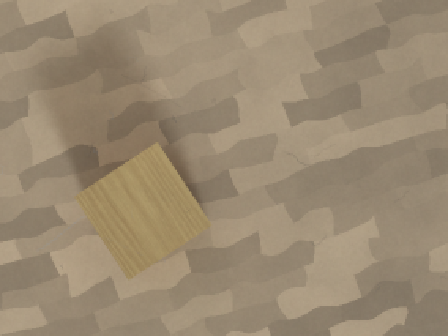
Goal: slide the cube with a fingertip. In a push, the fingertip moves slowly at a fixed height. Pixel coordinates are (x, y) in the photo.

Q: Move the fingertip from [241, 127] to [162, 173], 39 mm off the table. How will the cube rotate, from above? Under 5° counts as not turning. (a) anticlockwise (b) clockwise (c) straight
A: a
